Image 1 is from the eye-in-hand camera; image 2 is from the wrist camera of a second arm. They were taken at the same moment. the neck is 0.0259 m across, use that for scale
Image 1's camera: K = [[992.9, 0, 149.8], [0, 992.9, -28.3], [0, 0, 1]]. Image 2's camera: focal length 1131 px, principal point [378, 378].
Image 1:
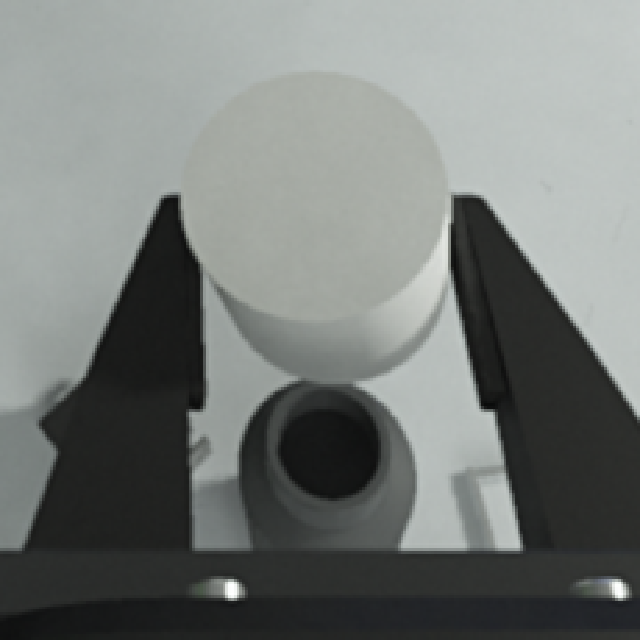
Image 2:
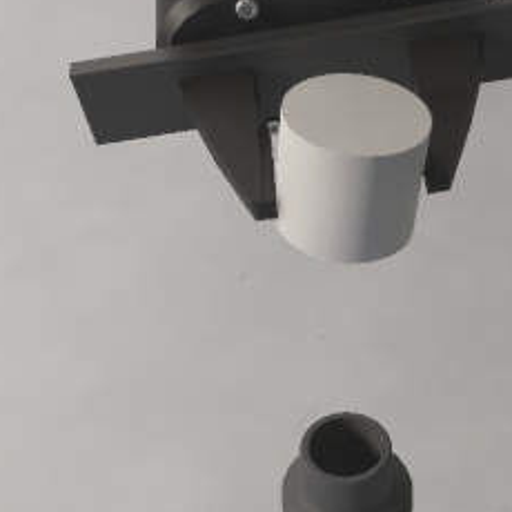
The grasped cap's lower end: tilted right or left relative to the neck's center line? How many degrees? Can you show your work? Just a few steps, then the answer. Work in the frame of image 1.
Lower end at [331, 267]
20 mm back along its center line: [316, 211]
If it were straight, that would be at [335, 201]
The difference has a component of 19.3 px left
At about 8.14 px/mm, that's 19.3 / 8.14 = 2.4 mm
Its back end leans asin(2.4 / 20) = 7° that way, so its lower end points right
Answer: 7° right
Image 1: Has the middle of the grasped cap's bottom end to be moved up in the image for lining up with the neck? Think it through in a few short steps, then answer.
Lower end at [331, 267], neck at [328, 442]
Gap along the axis ≈ 84.1 mm
Pushed straight on, it lands at [321, 435]
Its miss has a component of 7.3 px up in the image
Scale that way ≈ 5.28 px/mm
Offset = 7.3 / 5.28 = 1.4 mm
Answer: No
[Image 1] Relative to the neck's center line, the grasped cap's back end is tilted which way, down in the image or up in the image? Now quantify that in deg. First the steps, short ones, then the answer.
Lower end at [331, 267]
20 mm back along its center line: [316, 211]
If it were straight, that would be at [335, 201]
The difference has a component of 8.4 px down in the image
At about 7.47 px/mm, that's 8.4 / 7.47 = 1.1 mm
Its back end leans asin(1.1 / 20) = 3° that way, so its lower end points up in the image
Answer: 3° down
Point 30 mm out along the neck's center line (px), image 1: [331, 397]
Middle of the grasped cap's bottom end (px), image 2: [344, 219]
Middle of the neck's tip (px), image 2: [345, 446]
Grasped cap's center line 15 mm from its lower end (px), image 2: [351, 163]
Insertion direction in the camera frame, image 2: [0.00, 0.66, 0.75]
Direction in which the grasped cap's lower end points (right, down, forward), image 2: [-0.11, 0.71, 0.70]
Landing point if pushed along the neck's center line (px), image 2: [350, 450]
